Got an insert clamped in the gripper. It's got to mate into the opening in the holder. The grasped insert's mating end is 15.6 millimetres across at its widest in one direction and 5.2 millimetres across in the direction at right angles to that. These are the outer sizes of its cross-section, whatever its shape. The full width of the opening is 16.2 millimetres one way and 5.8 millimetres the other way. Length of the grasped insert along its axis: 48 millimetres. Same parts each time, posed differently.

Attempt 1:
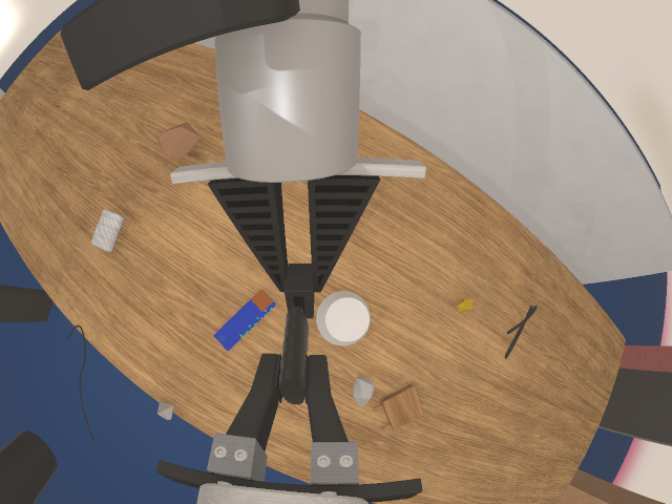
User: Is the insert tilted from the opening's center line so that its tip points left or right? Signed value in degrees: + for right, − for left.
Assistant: 0

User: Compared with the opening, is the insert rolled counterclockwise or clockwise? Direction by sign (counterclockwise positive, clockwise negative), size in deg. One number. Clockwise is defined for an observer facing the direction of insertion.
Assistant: 0

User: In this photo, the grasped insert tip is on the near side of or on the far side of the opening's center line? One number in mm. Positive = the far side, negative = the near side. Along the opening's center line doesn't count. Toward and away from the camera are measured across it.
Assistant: 0.0

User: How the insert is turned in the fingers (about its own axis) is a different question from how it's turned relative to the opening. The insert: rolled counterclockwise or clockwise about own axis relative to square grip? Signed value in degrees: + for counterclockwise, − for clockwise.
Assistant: 0

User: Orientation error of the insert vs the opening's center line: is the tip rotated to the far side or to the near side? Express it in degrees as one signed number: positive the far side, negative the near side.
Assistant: 0
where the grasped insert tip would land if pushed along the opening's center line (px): [299, 306]

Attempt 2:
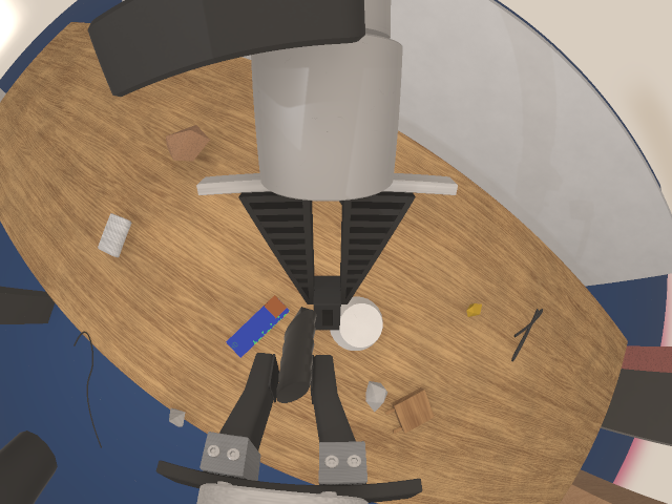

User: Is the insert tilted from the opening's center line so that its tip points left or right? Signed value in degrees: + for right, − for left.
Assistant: 2

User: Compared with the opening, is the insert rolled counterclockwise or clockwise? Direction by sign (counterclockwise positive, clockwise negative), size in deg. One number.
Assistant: -25

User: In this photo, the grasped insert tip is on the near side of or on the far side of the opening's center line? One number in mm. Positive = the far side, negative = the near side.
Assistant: -4.6

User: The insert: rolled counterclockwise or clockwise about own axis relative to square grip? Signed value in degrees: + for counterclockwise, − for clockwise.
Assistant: -25
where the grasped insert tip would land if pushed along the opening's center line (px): [301, 312]

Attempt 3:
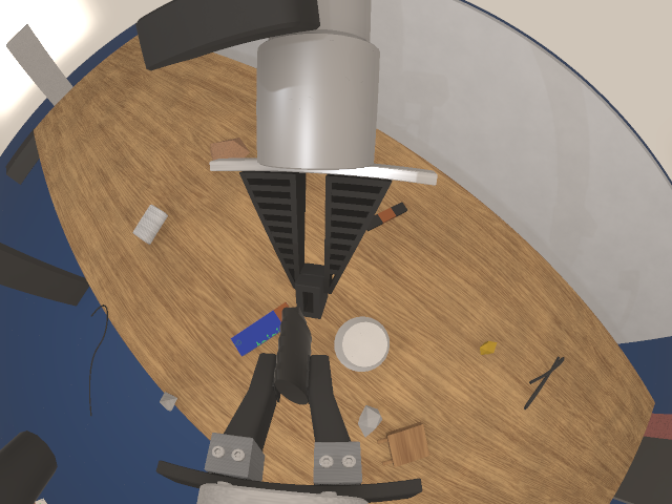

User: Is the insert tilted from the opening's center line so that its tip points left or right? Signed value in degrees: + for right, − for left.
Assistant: -14

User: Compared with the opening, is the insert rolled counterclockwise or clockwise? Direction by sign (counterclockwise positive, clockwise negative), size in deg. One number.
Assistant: 13

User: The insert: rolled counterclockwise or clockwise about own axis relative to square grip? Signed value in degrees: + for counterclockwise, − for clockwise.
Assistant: 13

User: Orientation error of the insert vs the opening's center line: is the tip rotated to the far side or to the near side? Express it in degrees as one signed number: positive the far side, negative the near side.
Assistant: -5
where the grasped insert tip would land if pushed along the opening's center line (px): [304, 301]

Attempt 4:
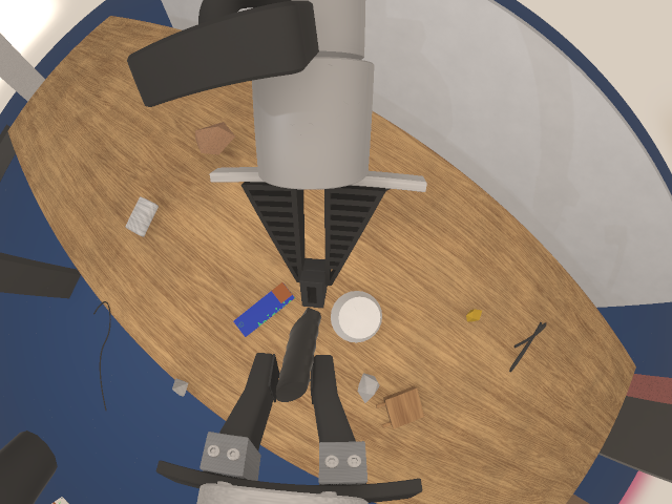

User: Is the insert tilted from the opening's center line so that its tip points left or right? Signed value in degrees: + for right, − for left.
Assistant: 0

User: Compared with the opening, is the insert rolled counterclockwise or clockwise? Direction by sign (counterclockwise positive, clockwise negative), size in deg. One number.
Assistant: -25

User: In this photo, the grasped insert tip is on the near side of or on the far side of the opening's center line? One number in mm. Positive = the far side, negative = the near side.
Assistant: -13.8

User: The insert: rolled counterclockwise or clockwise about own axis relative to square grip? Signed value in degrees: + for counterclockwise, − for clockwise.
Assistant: -25

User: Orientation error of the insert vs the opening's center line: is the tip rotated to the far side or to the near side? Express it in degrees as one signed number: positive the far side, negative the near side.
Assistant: 0
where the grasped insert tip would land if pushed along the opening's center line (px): [314, 281]

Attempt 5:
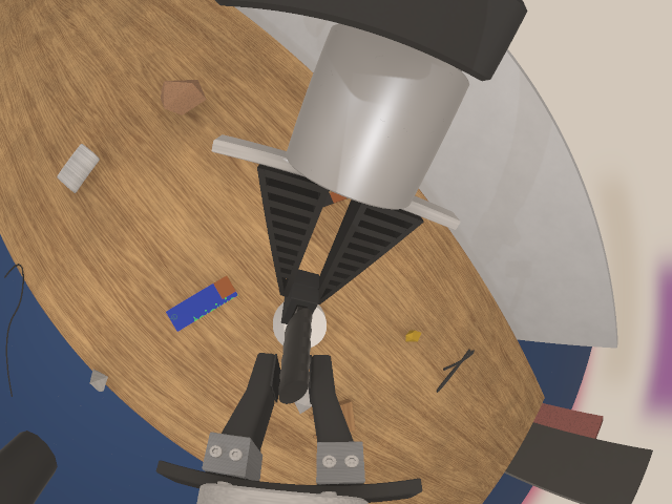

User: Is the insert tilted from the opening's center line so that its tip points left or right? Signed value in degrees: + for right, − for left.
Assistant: 0

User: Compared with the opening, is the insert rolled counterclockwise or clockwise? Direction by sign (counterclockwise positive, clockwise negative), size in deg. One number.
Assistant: 0

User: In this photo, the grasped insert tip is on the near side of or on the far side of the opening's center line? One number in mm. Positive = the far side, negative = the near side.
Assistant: -0.3

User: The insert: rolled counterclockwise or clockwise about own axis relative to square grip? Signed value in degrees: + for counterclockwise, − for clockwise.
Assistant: -20

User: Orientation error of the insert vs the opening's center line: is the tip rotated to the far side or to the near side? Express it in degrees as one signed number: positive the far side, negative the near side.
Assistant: 0
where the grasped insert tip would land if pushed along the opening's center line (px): [298, 314]
